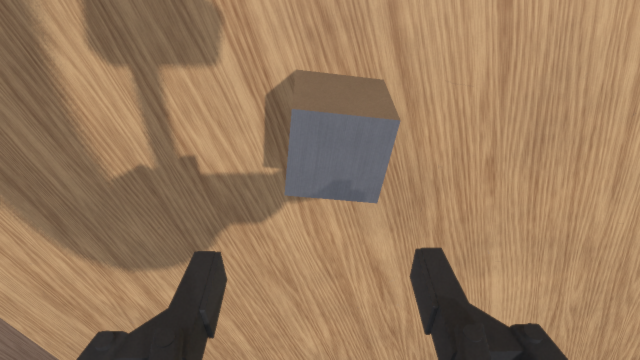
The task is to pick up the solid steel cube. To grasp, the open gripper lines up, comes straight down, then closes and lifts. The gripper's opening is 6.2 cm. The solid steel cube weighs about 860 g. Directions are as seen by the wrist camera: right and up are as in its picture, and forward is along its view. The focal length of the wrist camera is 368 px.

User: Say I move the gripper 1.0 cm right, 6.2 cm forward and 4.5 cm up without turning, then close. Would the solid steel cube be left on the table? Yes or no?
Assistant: No
